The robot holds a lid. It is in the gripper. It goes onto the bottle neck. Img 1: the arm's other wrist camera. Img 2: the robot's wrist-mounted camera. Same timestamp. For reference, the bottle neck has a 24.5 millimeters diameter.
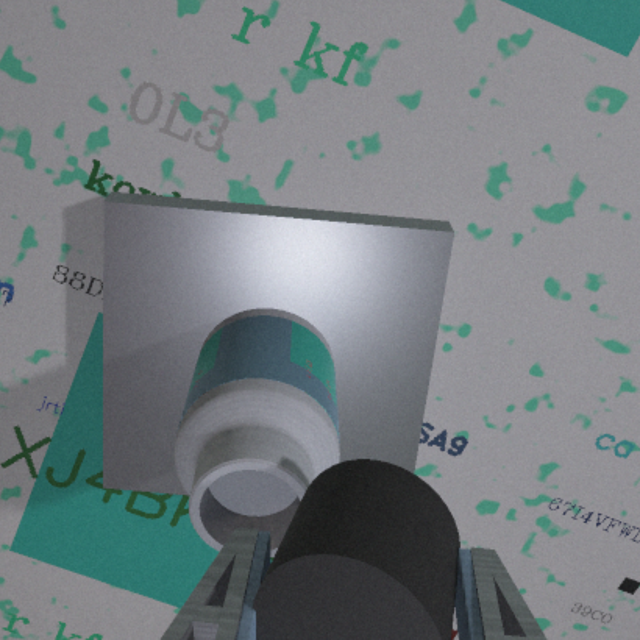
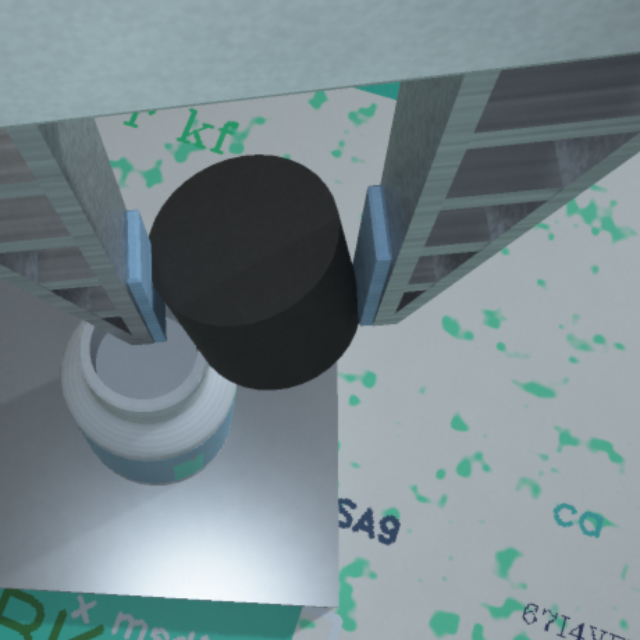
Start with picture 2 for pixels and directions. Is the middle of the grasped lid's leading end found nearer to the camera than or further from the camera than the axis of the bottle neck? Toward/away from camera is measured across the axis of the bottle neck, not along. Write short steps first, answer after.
Picture 2: leading end at [275, 312], bottle neck at [143, 346]
Picture 1: leading end at [377, 533], bottle neck at [250, 512]
Let g be the gap along the axis, d the offset away from picture 2's camera, and s the offset to the right in picture 2
s ≈ 23.5 mm
In picture 2 it looks 1.1 mm out along the axis: 0.32 g + 0.92 d - 0.22 s = 1.1
In picture 1 it looks 1.3 mm out along the axis: 0.69 g - 0.72 d - 0.03 s = 1.3
Solving: g = 7.3 mm, d = 4.3 mm
Final answer: Further
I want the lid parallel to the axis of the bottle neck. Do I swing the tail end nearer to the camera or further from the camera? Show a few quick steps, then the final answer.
Leading end at [275, 312]
20 mm back along its center line: [248, 255]
If it were straight, that would be at [286, 266]
The difference has a component of 13.1 px further from the camera
At about 5.95 px/mm, that's 13.1 / 5.95 = 2.2 mm
Its tail end leans asin(2.2 / 20) = 6° that way, so its leading end points nearer to the camera
Final answer: Nearer
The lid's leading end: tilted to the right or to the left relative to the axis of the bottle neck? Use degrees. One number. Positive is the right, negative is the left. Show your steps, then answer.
Leading end at [275, 312]
20 mm back along its center line: [248, 255]
If it were straight, that would be at [286, 266]
The difference has a component of 37.4 px to the left
At about 6.52 px/mm, that's 37.4 / 6.52 = 5.7 mm
Its tail end leans asin(5.7 / 20) = 17° that way, so its leading end points to the right
Final answer: 17
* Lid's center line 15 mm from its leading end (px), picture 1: [359, 593]
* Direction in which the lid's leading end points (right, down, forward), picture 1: [0.30, -0.16, 0.94]
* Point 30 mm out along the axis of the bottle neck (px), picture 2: [130, 284]
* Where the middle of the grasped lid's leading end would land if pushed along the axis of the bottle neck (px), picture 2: [271, 327]
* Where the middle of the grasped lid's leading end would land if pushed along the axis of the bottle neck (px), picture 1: [373, 502]
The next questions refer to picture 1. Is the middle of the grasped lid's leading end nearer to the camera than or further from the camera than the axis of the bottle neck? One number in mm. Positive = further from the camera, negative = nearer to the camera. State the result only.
-2.6
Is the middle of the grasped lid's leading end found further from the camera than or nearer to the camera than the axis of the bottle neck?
Nearer
